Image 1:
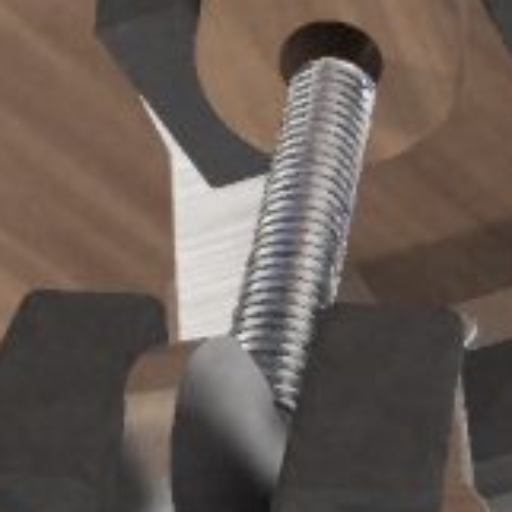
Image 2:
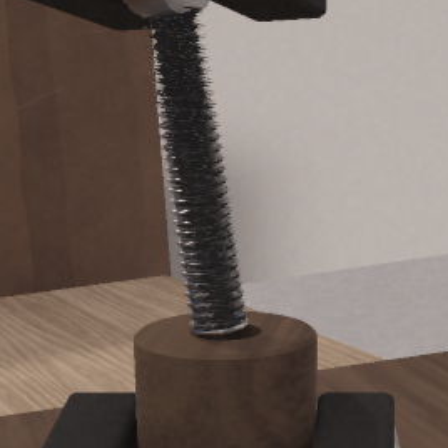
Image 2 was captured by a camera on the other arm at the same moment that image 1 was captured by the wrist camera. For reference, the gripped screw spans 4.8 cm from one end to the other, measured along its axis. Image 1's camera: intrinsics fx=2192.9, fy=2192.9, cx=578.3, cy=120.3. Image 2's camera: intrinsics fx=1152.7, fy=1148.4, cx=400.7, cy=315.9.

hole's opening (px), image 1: (330, 63)
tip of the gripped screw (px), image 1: (333, 88)
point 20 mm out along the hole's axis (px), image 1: (314, 249)
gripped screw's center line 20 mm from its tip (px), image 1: (287, 293)
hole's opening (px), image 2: (226, 331)
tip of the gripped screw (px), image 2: (219, 328)
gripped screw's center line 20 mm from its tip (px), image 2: (189, 129)
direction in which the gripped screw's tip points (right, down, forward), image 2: [0.10, 0.96, 0.27]
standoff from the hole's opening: 1 mm
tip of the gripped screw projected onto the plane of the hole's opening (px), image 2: (220, 335)
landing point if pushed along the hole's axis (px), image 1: (334, 82)
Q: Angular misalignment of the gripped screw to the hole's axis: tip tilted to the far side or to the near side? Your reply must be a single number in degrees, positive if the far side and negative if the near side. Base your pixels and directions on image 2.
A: 1
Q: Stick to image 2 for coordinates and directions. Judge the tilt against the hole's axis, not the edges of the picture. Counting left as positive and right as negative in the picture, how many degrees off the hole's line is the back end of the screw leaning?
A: 7°
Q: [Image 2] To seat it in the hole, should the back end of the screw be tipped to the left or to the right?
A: right
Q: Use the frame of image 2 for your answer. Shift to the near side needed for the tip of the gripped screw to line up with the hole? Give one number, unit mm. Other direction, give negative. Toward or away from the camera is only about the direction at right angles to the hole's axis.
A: -1
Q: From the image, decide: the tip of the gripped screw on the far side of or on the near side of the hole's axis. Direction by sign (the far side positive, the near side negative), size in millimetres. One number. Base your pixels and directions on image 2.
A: -1
